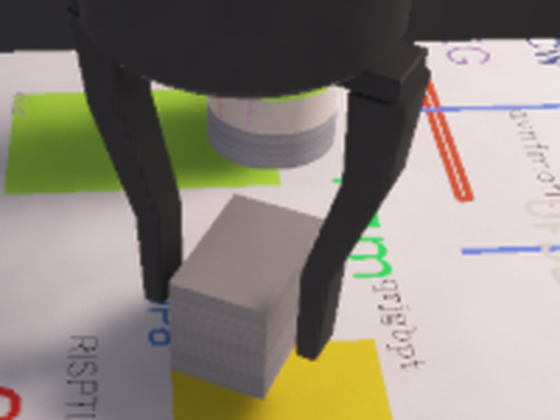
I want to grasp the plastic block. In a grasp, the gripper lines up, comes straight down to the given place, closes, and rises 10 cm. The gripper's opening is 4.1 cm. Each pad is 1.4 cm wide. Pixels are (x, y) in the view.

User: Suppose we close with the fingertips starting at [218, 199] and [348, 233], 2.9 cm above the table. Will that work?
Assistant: Yes
